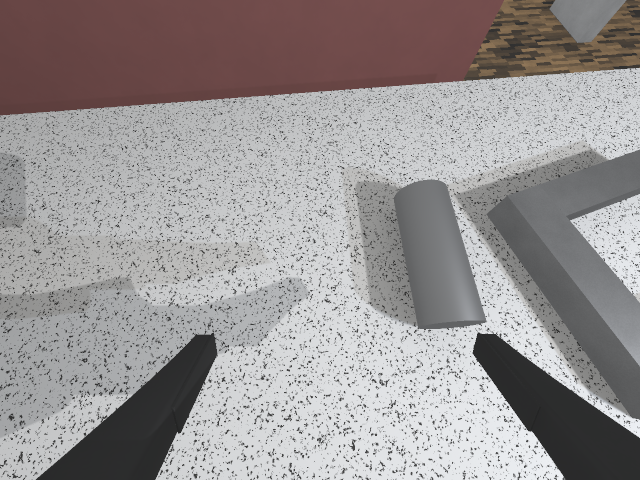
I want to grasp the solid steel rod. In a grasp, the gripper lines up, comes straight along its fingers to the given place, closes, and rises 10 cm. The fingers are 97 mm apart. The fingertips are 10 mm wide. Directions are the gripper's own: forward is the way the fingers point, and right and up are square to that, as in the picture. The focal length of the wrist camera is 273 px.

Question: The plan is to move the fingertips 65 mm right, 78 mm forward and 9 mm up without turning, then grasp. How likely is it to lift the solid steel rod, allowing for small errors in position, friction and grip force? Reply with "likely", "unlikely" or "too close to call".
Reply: too close to call
